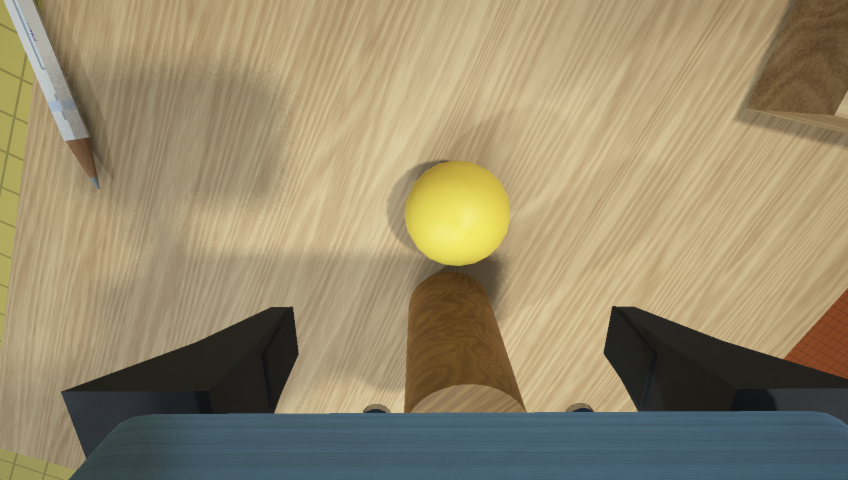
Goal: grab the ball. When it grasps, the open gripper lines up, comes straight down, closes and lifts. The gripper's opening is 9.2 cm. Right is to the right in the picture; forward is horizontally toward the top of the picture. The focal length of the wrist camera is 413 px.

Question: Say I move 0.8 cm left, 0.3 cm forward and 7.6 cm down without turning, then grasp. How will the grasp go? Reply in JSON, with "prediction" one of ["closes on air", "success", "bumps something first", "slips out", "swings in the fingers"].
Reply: {"prediction": "success"}
